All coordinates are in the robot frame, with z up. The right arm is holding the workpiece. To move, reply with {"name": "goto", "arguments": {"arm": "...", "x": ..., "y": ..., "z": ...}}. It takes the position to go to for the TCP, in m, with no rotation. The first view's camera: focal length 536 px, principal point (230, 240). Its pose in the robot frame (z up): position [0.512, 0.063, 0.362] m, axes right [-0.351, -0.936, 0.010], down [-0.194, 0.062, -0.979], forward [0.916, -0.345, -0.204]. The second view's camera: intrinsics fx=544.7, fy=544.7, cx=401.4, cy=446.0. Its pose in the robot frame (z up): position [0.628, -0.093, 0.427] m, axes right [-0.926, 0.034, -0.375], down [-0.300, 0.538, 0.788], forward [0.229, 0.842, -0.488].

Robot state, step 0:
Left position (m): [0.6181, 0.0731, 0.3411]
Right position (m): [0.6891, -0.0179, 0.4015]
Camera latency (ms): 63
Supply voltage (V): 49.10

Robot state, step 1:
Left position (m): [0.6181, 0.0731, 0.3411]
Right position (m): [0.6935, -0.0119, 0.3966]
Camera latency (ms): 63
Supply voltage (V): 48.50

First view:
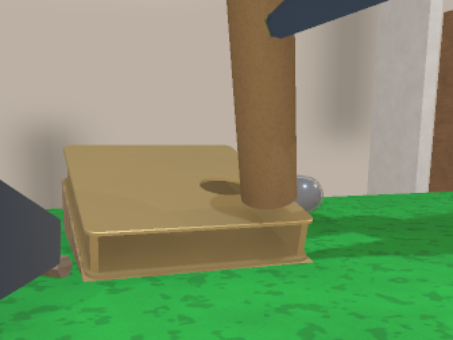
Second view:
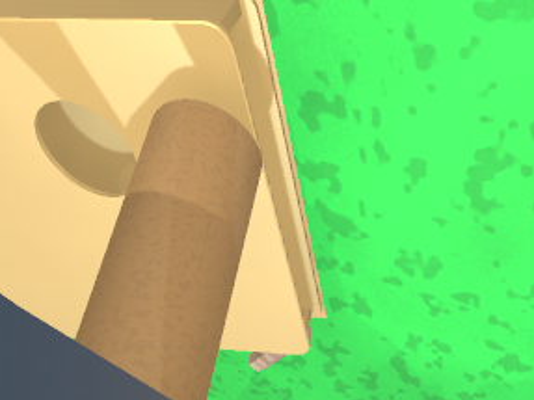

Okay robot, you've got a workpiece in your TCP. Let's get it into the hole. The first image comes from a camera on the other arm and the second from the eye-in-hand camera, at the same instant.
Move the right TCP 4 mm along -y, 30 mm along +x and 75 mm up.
{"name": "goto", "arguments": {"arm": "right", "x": 0.7235, "y": -0.0159, "z": 0.4716}}

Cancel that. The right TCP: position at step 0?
[0.6891, -0.0179, 0.4015]

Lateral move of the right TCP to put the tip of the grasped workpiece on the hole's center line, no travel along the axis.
{"name": "goto", "arguments": {"arm": "right", "x": 0.7278, "y": -0.0053, "z": 0.4056}}
